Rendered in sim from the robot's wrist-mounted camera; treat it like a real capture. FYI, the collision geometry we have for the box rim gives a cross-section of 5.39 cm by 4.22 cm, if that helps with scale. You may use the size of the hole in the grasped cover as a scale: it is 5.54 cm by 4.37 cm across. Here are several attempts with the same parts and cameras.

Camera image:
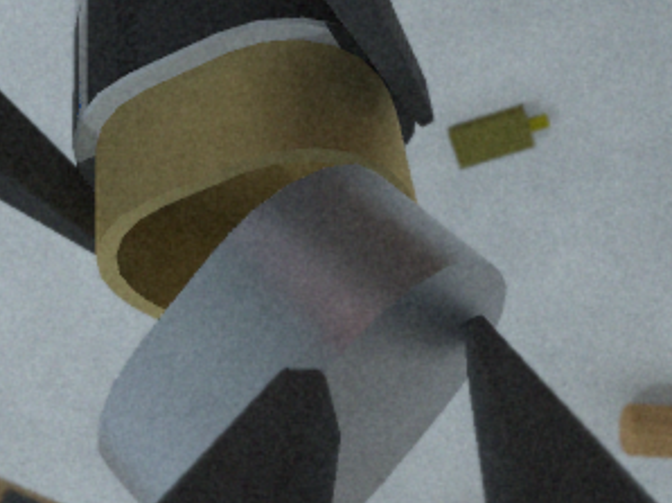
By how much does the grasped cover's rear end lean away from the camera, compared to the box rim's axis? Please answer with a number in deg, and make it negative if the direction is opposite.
-2

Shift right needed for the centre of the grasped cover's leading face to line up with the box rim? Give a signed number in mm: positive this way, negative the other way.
1.8

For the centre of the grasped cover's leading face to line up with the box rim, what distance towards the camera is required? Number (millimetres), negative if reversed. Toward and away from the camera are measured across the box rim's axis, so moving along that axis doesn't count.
-3.4

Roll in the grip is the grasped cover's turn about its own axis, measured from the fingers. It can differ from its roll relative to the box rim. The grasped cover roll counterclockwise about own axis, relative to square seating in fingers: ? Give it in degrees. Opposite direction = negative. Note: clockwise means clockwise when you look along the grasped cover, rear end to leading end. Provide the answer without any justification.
23

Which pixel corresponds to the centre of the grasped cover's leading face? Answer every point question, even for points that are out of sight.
(258, 327)

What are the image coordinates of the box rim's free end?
(260, 247)

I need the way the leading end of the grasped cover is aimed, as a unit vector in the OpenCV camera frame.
[-0.68, -0.58, 0.45]

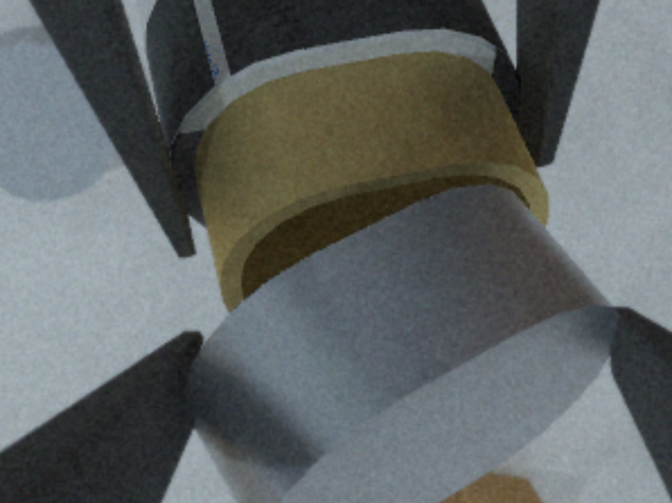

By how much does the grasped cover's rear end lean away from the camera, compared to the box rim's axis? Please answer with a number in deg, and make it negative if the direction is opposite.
3

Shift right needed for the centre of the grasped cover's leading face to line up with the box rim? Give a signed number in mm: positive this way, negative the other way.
6.7

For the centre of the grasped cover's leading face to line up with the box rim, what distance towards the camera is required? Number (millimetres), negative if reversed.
-1.3

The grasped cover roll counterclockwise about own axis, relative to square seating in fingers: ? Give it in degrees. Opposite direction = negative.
-6

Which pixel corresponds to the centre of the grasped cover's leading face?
(362, 317)

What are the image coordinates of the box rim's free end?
(388, 258)

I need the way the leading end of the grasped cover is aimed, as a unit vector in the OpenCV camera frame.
[-0.52, -0.70, 0.49]

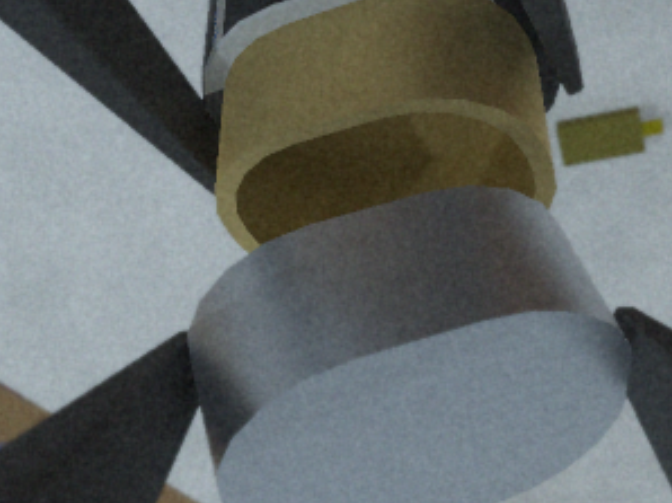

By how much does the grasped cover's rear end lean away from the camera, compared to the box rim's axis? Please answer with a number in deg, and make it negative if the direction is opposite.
-8

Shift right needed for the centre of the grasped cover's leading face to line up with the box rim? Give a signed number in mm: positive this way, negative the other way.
0.9

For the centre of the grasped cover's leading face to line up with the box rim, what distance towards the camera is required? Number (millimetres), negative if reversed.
6.0

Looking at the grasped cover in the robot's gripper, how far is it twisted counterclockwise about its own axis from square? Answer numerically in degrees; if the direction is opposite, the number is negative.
1

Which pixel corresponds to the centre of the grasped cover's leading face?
(382, 314)

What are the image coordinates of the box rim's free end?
(384, 201)

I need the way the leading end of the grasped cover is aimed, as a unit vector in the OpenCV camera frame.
[-0.27, -0.69, 0.67]

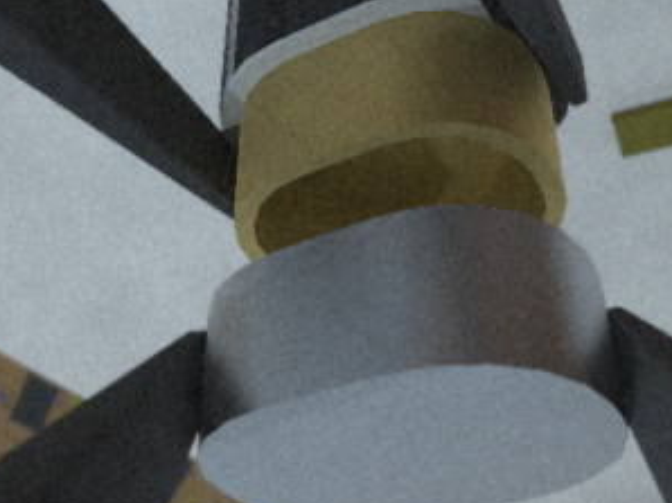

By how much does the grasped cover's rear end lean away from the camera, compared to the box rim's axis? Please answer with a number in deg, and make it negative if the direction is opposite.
0

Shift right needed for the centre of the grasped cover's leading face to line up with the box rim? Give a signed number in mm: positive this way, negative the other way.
-0.1

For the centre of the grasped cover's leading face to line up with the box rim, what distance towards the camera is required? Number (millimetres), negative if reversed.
0.0

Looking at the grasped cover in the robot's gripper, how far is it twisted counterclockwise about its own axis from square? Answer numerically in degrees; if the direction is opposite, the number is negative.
24

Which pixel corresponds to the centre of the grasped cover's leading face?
(402, 311)

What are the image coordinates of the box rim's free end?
(398, 223)

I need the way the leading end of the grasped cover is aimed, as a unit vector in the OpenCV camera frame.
[-0.01, -0.82, 0.57]

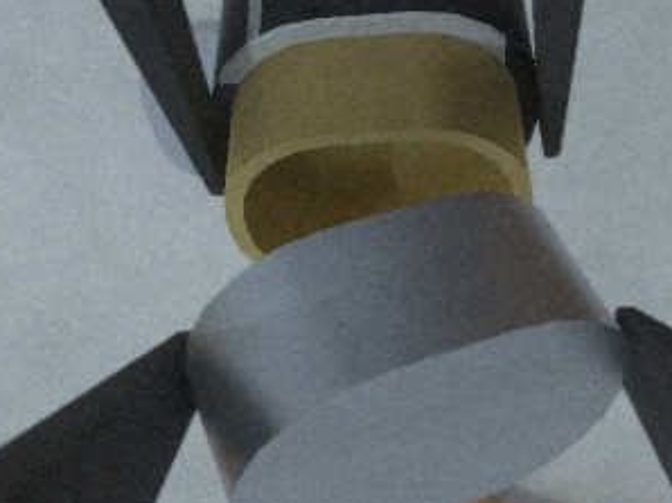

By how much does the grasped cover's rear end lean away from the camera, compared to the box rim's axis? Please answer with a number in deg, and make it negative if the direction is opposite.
-1

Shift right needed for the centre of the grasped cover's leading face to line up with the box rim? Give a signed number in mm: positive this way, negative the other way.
0.9

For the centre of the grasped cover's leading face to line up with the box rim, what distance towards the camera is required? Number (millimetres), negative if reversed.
-8.2

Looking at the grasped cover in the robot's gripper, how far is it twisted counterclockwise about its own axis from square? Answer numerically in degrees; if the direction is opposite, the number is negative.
-7

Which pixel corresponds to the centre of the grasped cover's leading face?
(375, 314)

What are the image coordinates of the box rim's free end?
(378, 215)

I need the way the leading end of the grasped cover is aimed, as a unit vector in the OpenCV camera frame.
[-0.36, -0.72, 0.59]

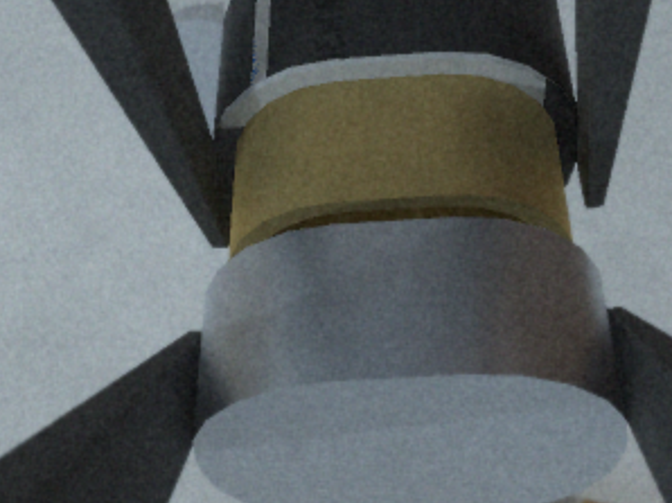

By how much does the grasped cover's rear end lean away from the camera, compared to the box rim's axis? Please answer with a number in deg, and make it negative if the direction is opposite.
0

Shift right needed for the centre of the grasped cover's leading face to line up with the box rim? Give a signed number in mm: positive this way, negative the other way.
0.0

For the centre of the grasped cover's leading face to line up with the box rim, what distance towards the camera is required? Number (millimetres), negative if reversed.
0.0

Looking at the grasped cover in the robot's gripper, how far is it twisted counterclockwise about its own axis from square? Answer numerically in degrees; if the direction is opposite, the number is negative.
0

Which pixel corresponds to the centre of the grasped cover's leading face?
(402, 311)

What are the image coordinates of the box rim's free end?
(401, 279)

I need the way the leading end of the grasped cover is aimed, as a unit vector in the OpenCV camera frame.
[-0.01, -0.81, 0.58]
